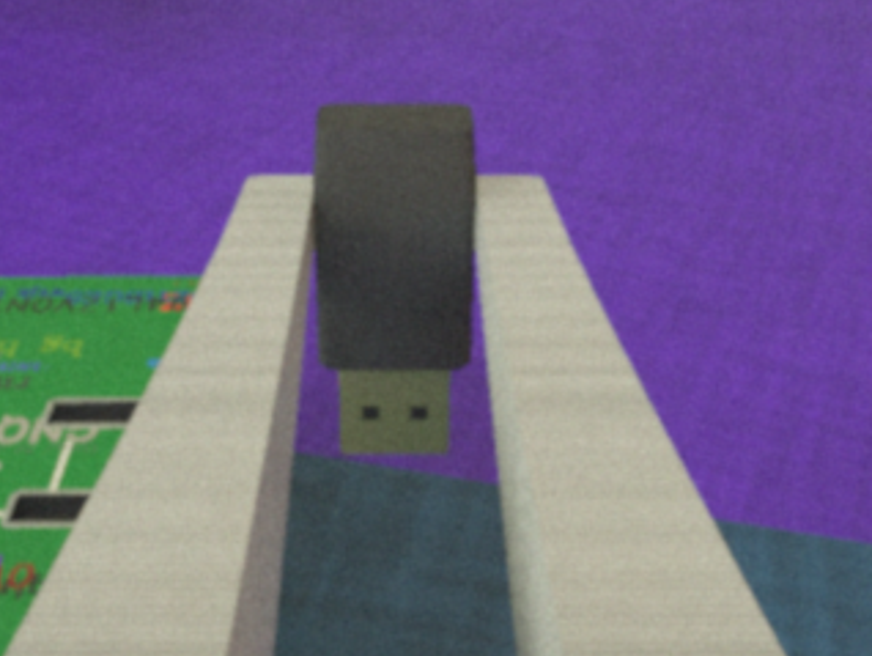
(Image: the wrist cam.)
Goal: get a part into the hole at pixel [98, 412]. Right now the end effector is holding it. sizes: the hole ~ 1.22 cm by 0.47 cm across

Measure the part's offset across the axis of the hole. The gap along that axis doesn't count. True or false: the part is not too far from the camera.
True
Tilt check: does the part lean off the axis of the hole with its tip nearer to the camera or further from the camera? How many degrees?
1° further
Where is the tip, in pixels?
(394, 442)
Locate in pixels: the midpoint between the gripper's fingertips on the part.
(394, 191)
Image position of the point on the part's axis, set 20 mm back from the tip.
(394, 289)
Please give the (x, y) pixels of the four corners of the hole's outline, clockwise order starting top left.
(54, 402), (149, 401), (143, 424), (44, 425)
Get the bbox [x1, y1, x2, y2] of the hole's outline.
[44, 401, 149, 425]
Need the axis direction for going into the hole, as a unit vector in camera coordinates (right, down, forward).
[0.00, 0.93, 0.38]
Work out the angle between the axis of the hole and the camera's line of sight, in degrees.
55
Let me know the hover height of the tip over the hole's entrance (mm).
7.6
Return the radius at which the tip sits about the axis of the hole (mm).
40.8
